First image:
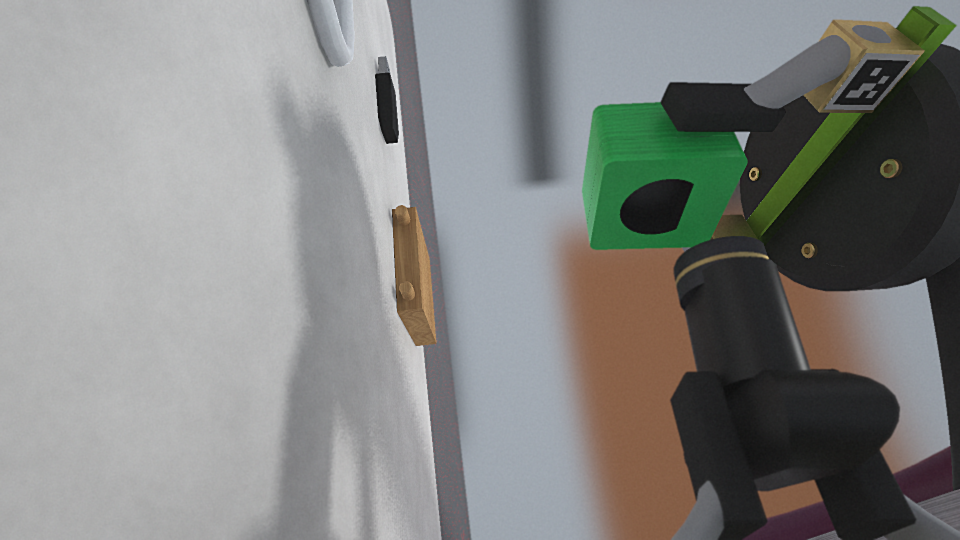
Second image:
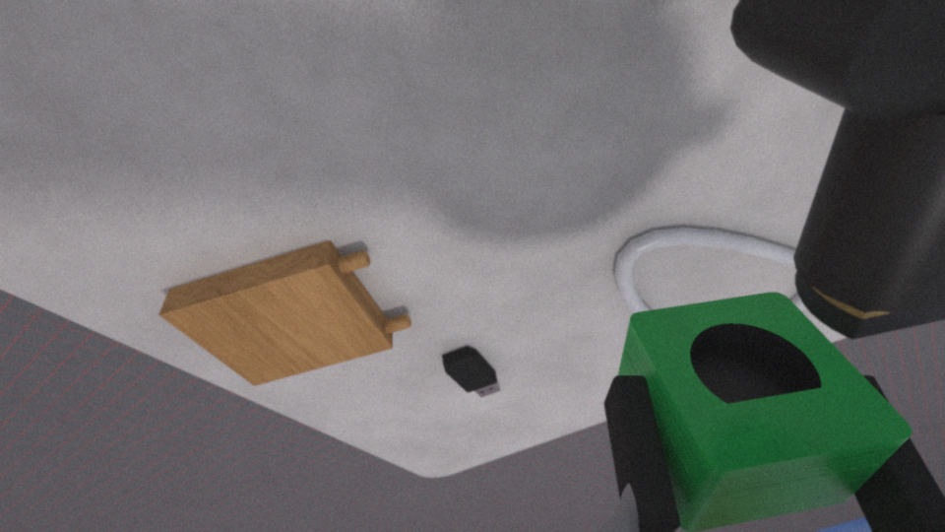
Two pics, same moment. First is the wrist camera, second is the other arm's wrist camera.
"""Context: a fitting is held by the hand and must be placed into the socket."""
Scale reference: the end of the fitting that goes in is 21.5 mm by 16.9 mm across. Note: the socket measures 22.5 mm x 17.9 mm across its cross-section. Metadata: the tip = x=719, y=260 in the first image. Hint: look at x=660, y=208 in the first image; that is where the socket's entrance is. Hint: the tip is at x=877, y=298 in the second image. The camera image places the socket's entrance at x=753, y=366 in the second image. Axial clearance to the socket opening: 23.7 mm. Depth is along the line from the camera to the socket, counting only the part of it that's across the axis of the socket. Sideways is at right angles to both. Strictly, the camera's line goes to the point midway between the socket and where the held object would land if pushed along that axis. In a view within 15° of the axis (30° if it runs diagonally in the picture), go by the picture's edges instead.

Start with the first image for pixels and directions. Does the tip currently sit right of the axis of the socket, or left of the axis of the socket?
Right
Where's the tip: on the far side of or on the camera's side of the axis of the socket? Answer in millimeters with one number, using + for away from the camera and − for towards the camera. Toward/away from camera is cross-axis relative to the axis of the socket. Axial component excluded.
-2.9
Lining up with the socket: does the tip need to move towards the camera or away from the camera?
Away
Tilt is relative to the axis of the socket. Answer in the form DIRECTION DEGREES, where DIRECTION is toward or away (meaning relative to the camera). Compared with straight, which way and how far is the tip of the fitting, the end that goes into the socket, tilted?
toward 5
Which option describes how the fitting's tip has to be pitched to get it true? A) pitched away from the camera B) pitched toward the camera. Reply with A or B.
A
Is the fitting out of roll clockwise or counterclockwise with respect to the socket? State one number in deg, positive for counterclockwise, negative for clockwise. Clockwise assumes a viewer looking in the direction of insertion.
-1
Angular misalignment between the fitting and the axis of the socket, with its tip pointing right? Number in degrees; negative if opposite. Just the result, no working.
3
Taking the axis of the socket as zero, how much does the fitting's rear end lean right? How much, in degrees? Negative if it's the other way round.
-3
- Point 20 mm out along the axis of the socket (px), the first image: x=676, y=265
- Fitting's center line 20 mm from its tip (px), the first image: x=740, y=337
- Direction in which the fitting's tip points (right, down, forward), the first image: [0.02, -0.86, 0.51]
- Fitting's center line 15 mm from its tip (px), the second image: x=922, y=214
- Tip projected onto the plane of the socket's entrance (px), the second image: x=813, y=394
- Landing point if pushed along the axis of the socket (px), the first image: x=695, y=190
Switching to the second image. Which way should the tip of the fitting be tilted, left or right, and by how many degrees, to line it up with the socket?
Left, 4 degrees
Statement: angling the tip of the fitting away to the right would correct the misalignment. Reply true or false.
false
